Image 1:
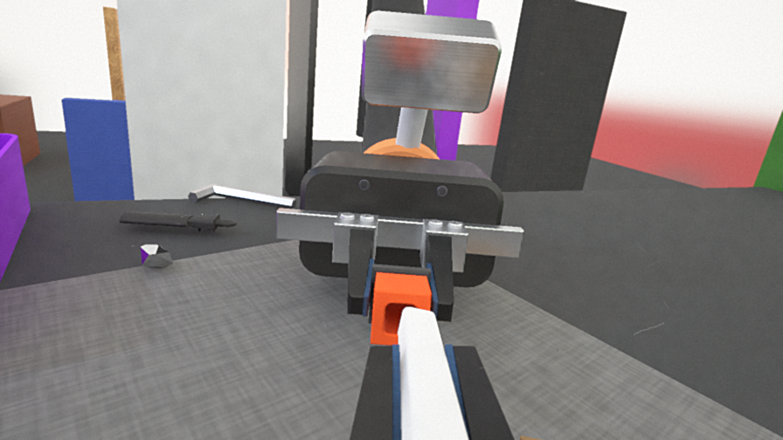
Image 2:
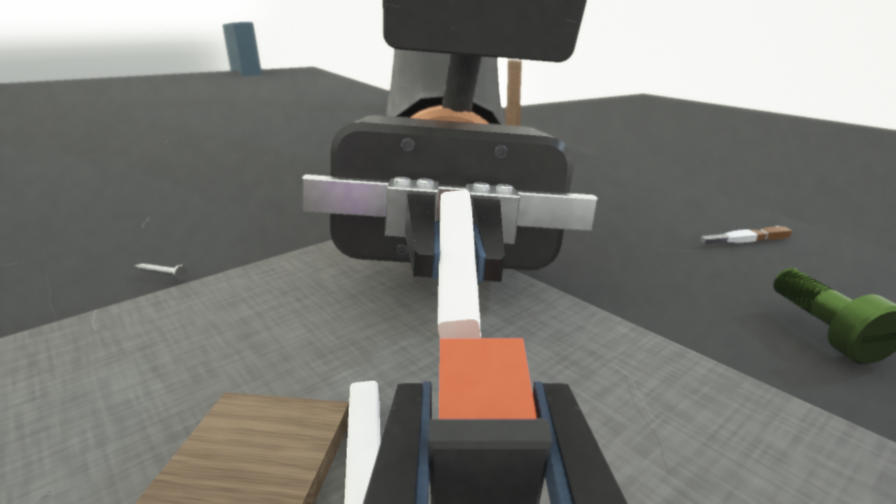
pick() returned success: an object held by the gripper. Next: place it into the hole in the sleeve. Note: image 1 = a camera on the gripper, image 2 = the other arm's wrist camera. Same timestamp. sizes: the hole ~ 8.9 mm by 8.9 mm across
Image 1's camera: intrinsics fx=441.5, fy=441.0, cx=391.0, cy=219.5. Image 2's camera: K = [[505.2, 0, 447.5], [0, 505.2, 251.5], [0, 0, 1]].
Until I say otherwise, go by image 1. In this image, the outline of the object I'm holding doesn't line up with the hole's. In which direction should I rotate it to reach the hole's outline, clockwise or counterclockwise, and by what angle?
Counterclockwise, 7°.
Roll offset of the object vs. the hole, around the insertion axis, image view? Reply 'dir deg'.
cw 7
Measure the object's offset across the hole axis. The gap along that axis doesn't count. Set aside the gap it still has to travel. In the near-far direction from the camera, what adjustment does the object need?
Move it farther from the camera.
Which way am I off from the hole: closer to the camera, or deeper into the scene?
Closer to the camera.
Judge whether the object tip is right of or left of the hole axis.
right
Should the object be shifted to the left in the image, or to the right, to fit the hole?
It should be shifted to the left.
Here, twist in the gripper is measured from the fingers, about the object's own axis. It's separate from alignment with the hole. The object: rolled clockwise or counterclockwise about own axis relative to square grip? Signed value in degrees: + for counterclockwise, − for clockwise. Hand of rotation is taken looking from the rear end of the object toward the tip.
-12
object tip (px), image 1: [416, 324]
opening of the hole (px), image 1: [400, 319]
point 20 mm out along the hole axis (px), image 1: [402, 351]
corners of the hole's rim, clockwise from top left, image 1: [385, 302], [418, 305], [415, 336], [383, 333]
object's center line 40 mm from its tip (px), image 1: [429, 413]
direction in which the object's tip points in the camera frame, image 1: [0.00, -0.14, 0.99]
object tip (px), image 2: [459, 335]
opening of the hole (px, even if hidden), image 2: [479, 365]
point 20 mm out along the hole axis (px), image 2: [475, 299]
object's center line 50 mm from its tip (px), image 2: [456, 211]
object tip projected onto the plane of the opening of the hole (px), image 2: [460, 359]
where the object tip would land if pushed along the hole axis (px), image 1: [415, 315]
